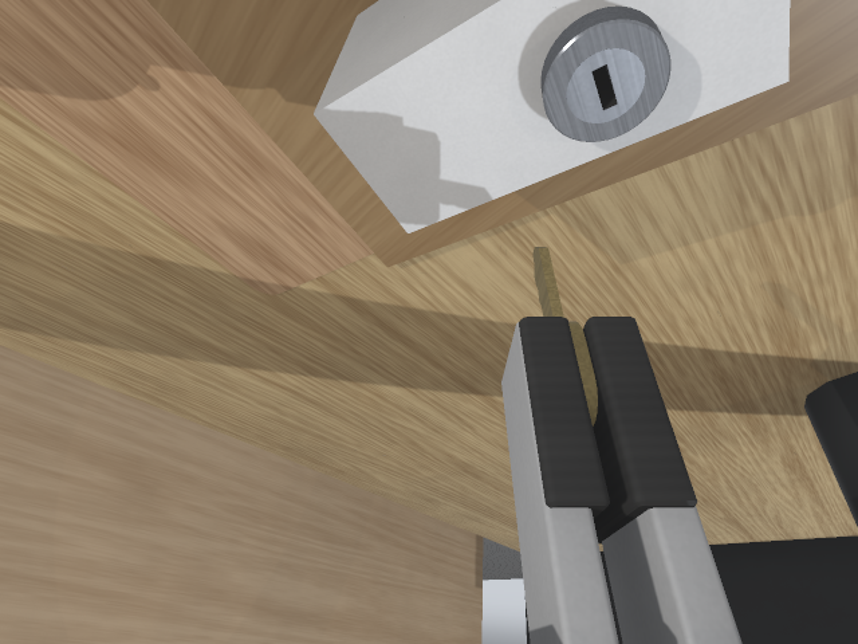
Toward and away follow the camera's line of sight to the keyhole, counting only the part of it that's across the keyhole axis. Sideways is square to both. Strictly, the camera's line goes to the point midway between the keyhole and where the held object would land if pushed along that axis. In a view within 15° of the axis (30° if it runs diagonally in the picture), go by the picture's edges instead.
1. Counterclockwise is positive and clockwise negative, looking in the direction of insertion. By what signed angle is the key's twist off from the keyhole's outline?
-30.4°
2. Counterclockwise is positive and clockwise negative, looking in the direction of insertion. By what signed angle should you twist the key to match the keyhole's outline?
+30.4°
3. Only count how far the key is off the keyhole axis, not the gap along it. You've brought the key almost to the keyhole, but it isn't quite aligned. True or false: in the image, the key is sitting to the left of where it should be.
True
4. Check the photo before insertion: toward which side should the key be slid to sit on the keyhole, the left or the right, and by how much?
The right, 18.1 mm
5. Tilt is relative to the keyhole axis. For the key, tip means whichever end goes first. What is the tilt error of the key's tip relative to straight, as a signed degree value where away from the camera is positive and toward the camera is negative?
-2.1°
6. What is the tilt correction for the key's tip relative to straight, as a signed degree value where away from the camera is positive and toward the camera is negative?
+2.1°
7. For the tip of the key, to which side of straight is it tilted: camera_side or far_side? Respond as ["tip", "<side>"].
["tip", "camera_side"]
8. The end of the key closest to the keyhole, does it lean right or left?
It leans left.
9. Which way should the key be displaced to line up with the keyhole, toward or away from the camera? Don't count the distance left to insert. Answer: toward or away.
toward
